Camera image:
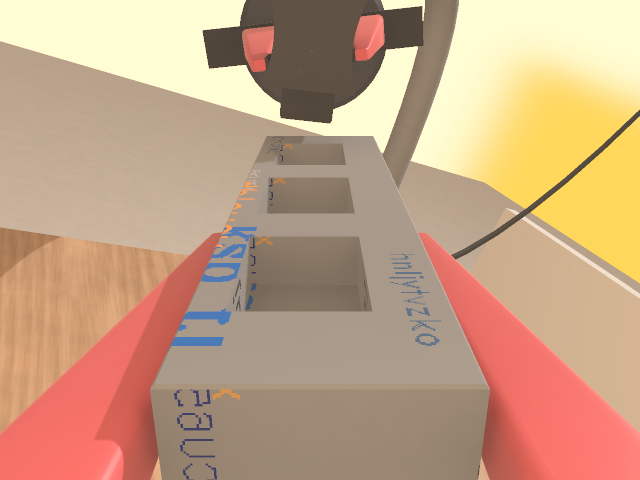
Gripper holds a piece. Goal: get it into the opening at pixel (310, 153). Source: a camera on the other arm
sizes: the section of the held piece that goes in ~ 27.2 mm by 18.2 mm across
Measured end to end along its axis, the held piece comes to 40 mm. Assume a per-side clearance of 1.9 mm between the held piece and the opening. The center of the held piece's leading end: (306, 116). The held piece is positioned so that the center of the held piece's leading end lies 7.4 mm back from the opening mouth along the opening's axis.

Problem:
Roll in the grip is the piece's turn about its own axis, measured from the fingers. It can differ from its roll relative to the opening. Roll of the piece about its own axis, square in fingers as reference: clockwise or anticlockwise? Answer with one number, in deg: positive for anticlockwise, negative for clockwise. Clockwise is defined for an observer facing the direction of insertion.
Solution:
0
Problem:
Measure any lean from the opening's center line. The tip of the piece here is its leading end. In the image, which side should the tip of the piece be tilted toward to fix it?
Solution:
Right
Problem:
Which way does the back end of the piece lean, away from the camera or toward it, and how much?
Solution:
Away from the camera, 2 degrees.
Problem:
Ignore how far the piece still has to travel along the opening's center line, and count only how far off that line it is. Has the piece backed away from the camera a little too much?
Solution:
Yes
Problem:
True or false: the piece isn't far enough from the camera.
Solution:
False
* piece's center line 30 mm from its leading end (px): (315, 29)
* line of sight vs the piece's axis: 83 degrees
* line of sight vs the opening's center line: 77 degrees
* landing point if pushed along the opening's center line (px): (306, 136)
